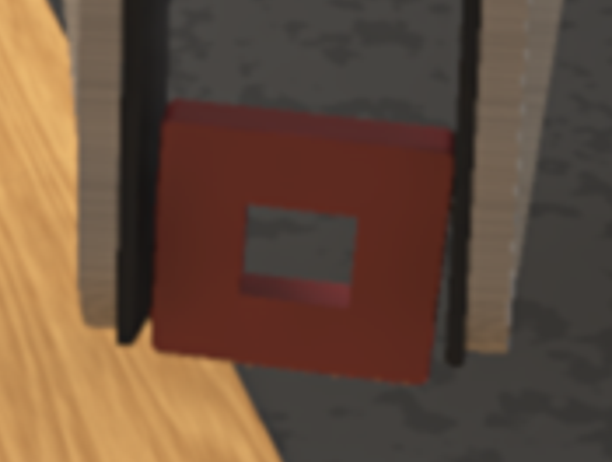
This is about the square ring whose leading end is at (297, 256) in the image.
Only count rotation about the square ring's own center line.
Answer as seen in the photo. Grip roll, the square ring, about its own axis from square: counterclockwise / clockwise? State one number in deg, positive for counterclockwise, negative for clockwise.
-4
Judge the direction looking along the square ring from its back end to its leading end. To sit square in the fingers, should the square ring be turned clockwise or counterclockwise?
Clockwise
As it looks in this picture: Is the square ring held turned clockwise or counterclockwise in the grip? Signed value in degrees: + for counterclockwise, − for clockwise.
-4
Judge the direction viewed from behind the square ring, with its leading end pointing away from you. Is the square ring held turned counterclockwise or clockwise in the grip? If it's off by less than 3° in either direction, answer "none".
Counterclockwise
